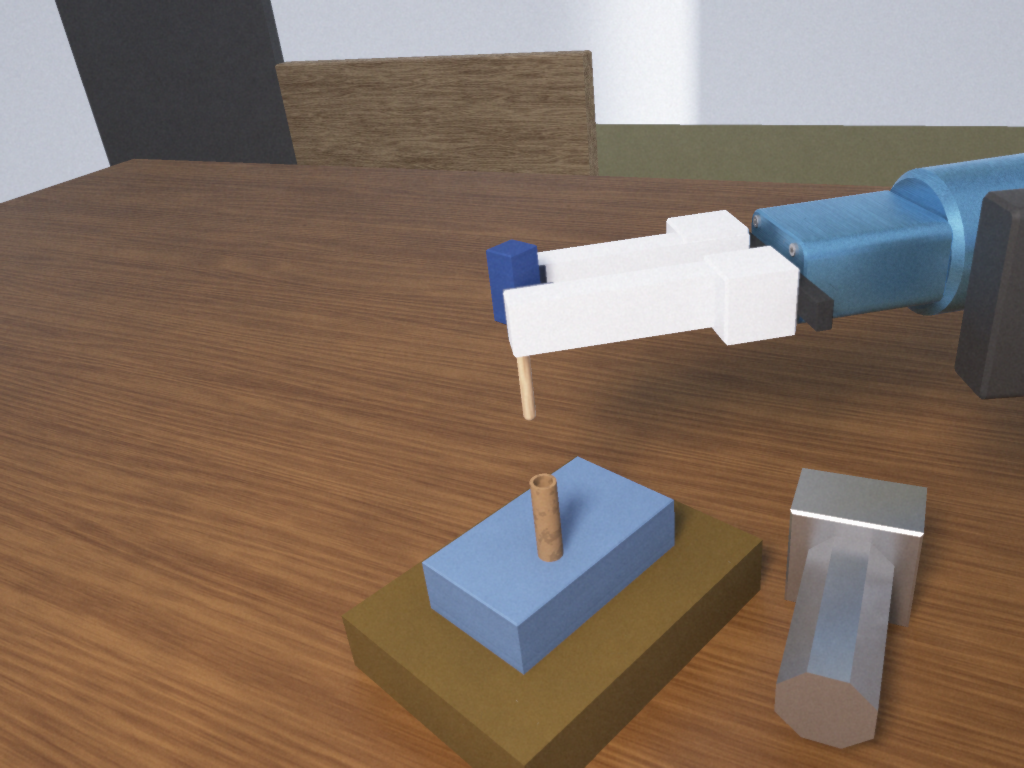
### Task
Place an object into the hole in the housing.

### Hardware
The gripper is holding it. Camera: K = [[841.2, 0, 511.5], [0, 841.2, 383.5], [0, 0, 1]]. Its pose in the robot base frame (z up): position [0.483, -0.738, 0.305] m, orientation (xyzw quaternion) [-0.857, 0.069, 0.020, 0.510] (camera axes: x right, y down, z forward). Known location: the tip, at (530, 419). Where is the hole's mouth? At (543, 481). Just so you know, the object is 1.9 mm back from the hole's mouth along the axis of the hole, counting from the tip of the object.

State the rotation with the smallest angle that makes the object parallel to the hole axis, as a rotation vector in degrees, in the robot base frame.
[0, 0, 0]
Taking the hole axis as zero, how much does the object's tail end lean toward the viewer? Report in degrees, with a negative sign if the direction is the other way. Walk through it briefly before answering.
If it were straight, the object would be seen about 59° from end-on
It's seen about 59° from end-on
Its tail end leans 59 - 59 = 0°
Final answer: 0
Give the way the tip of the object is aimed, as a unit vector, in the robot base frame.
[0.00, 0.00, -1.00]
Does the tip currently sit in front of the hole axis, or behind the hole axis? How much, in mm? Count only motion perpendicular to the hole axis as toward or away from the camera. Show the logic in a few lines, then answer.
Tip at (530, 419), hole at (543, 481)
Gap along the axis ≈ 1.9 mm
Pushed straight in, it lands at (530, 423)
Its miss has a component of 58.6 px away from the viewer
Scale that way ≈ 1.44 px/mm
Offset = 58.6 / 1.44 = 40.7 mm
Final answer: 40.7 mm behind
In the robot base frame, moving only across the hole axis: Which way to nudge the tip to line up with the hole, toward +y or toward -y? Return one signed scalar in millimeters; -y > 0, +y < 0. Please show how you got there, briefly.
Move to the right ≈ 2.3 mm, along [1.00, -0.06, 0.00]
Move away from the viewer ≈ -40.6 mm, along [0.06, 1.00, 0.00]
y: 2.3 × -0.06 + -40.6 × 1.0 = -40.7 mm
Final answer: 40.7
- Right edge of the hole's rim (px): (552, 480)
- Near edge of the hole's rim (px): (543, 487)
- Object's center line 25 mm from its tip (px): (524, 364)
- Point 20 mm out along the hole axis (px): (538, 434)
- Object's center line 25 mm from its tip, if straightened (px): (524, 364)
